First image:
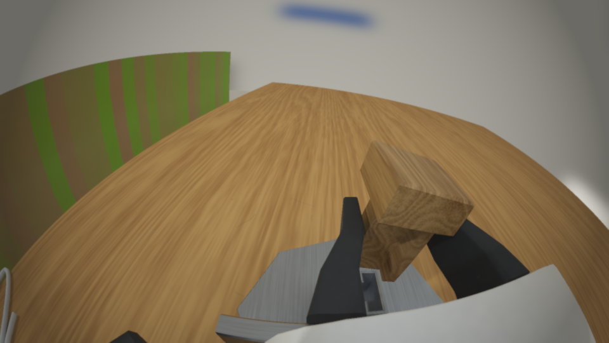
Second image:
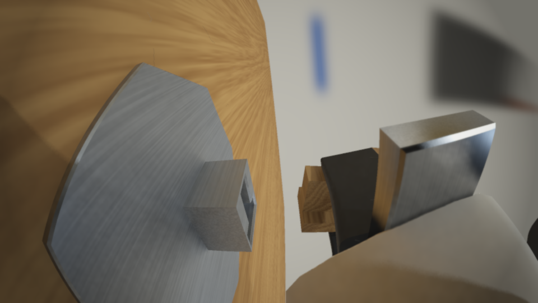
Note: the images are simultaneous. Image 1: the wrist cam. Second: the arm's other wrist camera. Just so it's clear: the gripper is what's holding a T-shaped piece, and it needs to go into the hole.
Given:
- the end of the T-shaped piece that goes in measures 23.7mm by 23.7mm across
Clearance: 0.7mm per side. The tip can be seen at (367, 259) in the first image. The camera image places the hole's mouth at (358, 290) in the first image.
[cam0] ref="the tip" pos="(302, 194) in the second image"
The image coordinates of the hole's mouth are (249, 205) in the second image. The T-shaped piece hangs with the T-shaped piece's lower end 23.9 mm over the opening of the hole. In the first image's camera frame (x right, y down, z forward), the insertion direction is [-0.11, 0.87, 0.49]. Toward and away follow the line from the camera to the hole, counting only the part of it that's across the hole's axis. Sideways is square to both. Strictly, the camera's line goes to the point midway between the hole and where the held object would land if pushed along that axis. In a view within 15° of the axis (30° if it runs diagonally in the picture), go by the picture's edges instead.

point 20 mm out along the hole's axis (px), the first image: (369, 269)
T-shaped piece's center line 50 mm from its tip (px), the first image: (423, 168)
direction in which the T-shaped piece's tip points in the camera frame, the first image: [-0.26, 0.84, 0.47]
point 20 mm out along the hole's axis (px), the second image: (294, 202)
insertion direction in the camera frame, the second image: [-0.99, 0.08, 0.09]
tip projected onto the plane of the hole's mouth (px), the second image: (249, 198)
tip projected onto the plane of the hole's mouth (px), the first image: (354, 286)

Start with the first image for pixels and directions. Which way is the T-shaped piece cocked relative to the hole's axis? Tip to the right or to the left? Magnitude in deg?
left, 7 degrees

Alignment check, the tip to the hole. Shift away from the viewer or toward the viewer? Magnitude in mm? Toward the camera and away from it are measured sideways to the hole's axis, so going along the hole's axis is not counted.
toward, 1.6 mm

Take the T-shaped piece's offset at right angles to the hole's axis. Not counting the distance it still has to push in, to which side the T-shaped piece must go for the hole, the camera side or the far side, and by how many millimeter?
To the camera side, 1.6 mm.

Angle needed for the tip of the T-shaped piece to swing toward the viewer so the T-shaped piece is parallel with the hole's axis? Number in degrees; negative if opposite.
-5

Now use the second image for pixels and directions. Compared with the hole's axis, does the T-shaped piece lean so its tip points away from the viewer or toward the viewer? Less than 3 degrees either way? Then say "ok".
toward

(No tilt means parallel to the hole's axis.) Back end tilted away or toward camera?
away
